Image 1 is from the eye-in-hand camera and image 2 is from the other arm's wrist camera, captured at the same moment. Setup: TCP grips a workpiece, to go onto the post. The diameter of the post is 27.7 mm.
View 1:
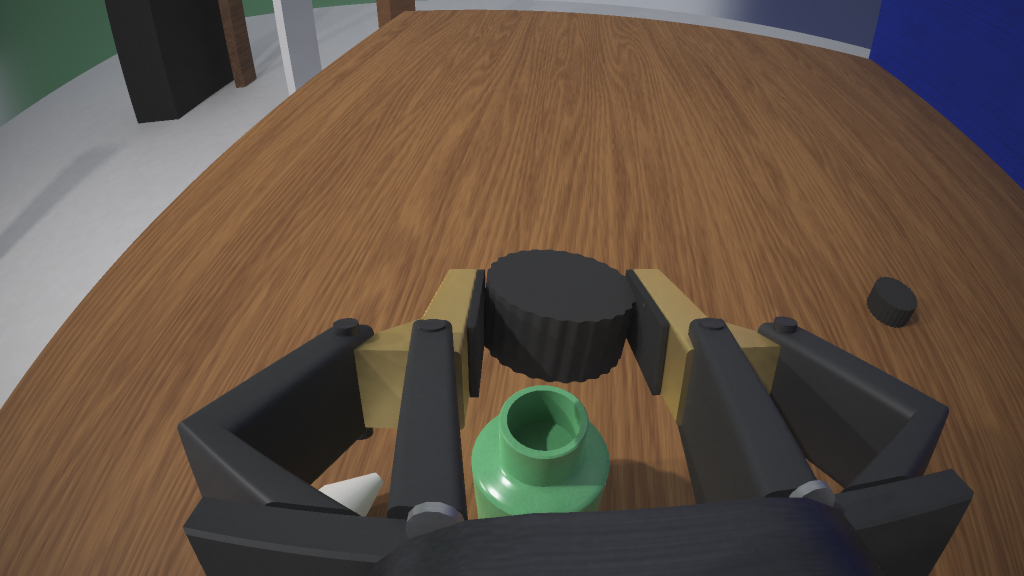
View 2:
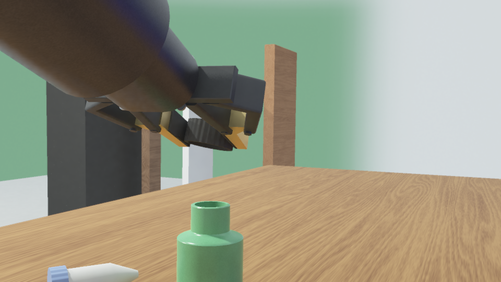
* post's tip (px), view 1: [544, 419]
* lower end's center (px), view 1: [552, 338]
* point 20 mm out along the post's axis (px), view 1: [547, 378]
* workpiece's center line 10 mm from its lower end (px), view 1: [558, 302]
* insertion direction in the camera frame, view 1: [0.00, 0.75, 0.66]
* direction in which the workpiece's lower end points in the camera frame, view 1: [-0.11, 0.87, 0.47]
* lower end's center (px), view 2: [208, 146]
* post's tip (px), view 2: [210, 204]
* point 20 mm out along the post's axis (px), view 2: [210, 176]
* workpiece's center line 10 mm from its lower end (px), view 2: [211, 131]
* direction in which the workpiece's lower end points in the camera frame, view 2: [-0.19, 0.98, -0.11]
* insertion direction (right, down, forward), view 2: [-0.01, 1.00, 0.06]
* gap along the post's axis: 41.7 mm
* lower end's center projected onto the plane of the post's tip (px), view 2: [207, 205]
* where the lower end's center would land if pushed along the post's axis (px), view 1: [544, 433]
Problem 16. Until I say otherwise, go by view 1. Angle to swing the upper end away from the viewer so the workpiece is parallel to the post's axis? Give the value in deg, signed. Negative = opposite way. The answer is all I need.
-13.2
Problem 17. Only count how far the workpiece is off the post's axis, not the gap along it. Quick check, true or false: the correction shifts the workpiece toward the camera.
False
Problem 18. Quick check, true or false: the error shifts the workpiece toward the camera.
True
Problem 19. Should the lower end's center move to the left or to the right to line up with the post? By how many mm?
0.5 mm left
